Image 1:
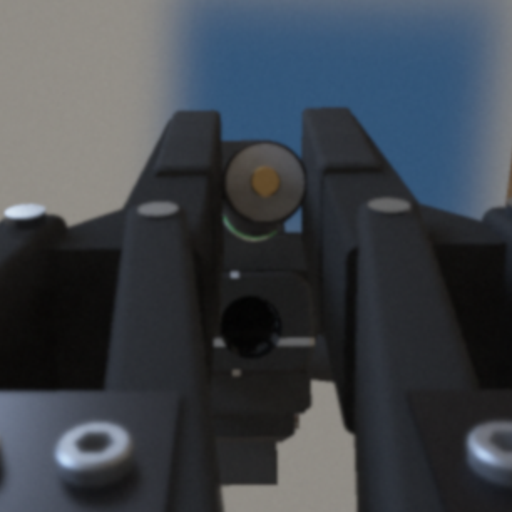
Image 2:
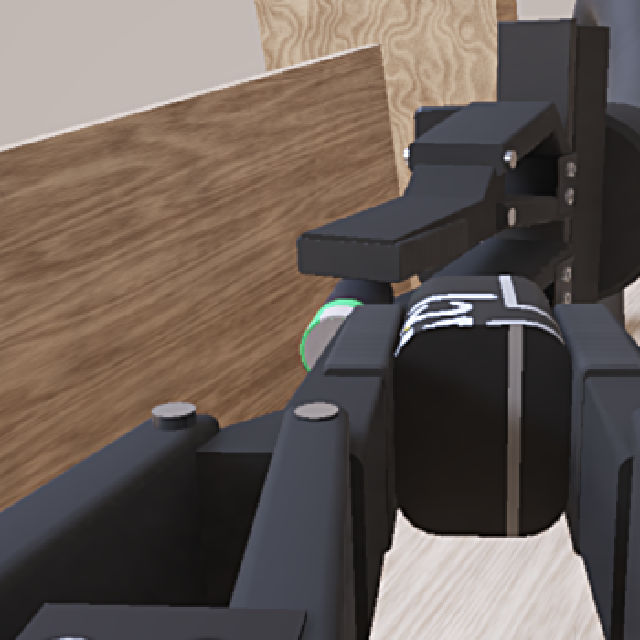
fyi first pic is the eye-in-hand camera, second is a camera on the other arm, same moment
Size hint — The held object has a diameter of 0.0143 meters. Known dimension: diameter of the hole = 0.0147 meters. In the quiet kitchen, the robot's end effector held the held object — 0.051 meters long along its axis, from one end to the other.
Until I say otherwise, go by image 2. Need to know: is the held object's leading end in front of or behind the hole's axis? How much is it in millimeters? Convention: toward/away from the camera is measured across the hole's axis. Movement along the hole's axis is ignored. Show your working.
Tip at (338, 351), hole at (482, 364)
Gap along the axis ≈ 11.3 mm
Pushed straight in, it lands at (330, 368)
Its miss has a component of 34.3 px away from the viewer
Scale that way ≈ 5.5 px/mm
Offset = 34.3 / 5.5 = 6.2 mm
Final answer: 6.2 mm behind
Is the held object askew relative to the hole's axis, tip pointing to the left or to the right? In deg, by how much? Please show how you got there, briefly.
Tip at (338, 351)
50 mm back along its center line: (364, 296)
If it were straight, that would be at (364, 296)
The difference has a component of 0.0 px to the right
At about 4.2 px/mm, that's 0.0 / 4.2 = 0.0 mm
Its tail end leans asin(0.0 / 50) = 0° that way
Final answer: 0°
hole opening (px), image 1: (250, 327)
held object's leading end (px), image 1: (253, 208)
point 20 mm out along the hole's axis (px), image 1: (254, 331)
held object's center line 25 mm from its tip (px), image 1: (258, 197)
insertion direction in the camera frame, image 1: [0.02, 0.12, 0.99]
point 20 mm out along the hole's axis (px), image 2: (480, 336)
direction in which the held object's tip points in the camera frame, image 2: [-0.08, 0.28, -0.96]
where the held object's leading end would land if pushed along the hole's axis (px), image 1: (251, 212)
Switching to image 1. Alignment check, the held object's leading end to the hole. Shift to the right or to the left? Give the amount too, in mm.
0.5 mm left
